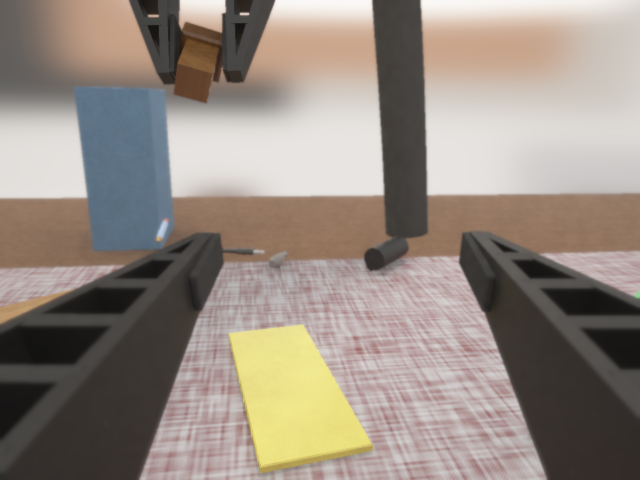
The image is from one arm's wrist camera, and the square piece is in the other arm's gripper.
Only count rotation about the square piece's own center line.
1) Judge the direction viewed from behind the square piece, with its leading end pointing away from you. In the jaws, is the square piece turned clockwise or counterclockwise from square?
counterclockwise
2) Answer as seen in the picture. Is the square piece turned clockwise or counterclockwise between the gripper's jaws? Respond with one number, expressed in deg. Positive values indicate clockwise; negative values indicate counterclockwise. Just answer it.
19
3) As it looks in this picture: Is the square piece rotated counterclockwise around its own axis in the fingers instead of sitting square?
no
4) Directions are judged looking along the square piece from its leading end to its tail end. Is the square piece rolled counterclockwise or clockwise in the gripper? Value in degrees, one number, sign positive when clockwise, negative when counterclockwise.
19
